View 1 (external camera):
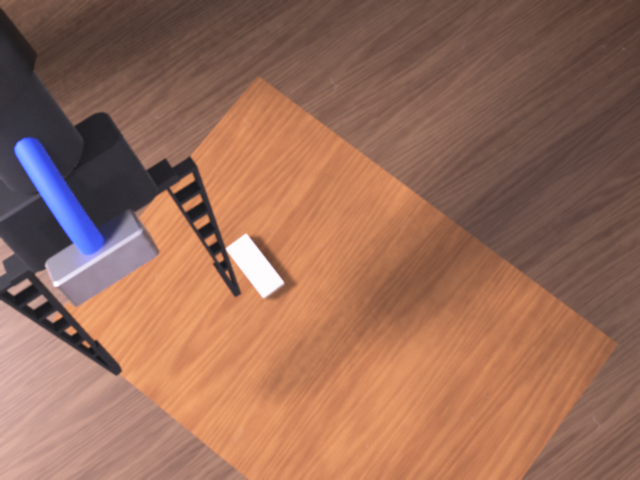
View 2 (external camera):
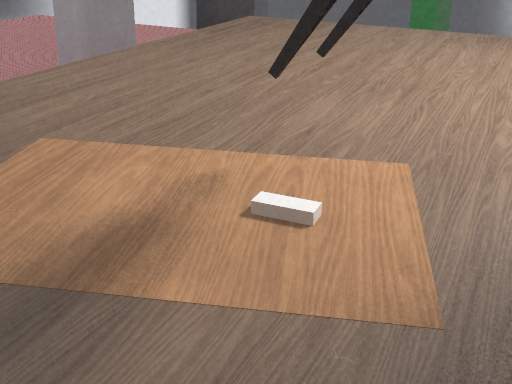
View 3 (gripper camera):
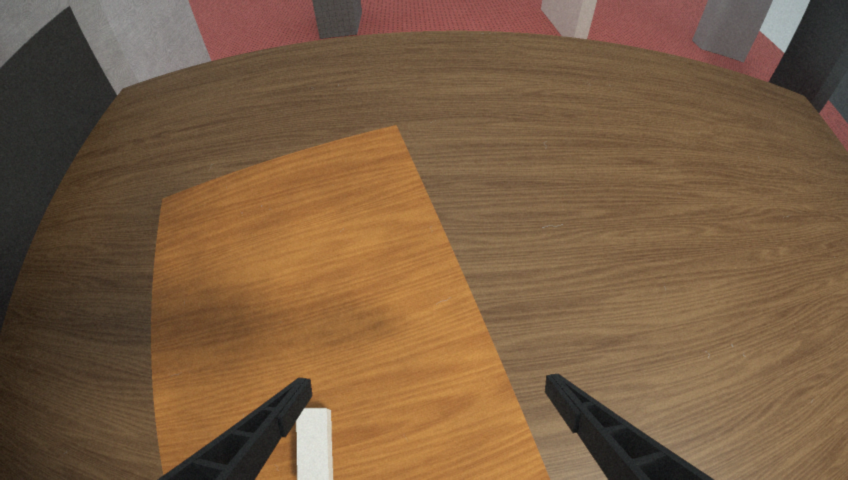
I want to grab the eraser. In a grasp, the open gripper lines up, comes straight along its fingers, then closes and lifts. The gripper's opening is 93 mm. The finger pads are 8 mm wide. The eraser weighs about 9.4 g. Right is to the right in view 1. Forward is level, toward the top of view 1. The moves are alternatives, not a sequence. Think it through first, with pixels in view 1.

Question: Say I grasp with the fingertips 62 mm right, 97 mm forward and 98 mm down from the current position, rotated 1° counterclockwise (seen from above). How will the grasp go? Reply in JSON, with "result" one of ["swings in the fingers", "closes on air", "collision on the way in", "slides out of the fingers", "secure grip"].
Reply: Open fingertips: (228, 257) and (320, 195)
Their height above the table: 4 mm
Way in: clear.
The fingers overlap it by 9 mm from their tips.
They meet a corner or a slope.
That's too steep for friction to hold.
Answer: {"result": "slides out of the fingers"}

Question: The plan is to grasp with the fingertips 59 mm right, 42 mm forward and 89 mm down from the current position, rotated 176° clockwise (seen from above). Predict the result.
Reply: Open fingertips: (222, 324) and (314, 255)
Their height above the table: 14 mm
Way in: clear.
Between the pads: nothing. They close 1 mm short of it.
Answer: The fingers miss it, and close on air.

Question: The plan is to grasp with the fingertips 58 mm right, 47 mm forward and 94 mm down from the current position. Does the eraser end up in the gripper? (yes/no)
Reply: Open fingertips: (220, 316) and (315, 253)
Their height above the table: 8 mm
Way in: clear.
The fingers overlap it by 6 mm from their tips.
Width at the pads: 20 mm
Once gripped, the pads press on it head-on.
Weight: about 9.4 g
Center of mass: (255, 266)
The pads can hold that.
Answer: yes

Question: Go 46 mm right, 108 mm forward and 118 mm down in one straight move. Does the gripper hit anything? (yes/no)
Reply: Path of the gripper's tip: (177, 331) to (256, 218)
Height above the table: 103 mm to -15 mm
After 142 mm, a finger hits the table at (193, 262).
Answer: yes

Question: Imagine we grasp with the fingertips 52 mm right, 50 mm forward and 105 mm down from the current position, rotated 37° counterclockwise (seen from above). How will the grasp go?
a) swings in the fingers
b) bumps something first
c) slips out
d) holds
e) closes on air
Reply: Open fingertips: (243, 336) and (280, 231)
Their height above the table: -2 mm
Way in: a finger hits the table at (234, 339).
Answer: b

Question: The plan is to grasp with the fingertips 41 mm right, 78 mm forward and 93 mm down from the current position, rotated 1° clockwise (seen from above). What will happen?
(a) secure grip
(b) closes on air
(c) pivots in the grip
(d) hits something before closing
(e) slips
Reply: Open fingertips: (200, 278) and (295, 217)
Their height above the table: 9 mm
Way in: clear.
The fingers overlap it by 5 mm from their tips.
Width at the pads: 19 mm
Once gripped, the pads press on it head-on.
Weight: about 9.4 g
Center of mass: (255, 266)
The pads can hold that.
Answer: a

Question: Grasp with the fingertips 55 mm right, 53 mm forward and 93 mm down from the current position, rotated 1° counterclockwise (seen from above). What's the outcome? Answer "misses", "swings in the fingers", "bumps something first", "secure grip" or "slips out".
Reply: Open fingertips: (216, 309) and (310, 245)
Their height above the table: 10 mm
Way in: clear.
The fingers overlap it by 4 mm from their tips.
Width at the pads: 20 mm
Once gripped, the pads press on it head-on.
Weight: about 9.4 g
Center of mass: (255, 266)
The pads can hold that.
Answer: secure grip

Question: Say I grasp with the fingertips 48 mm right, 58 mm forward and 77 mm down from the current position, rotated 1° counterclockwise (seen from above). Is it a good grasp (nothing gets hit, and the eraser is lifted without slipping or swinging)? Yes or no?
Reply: Open fingertips: (207, 300) and (302, 235)
Their height above the table: 26 mm
Way in: clear.
Between the pads: nothing. They close 15 mm short of it.
Answer: No
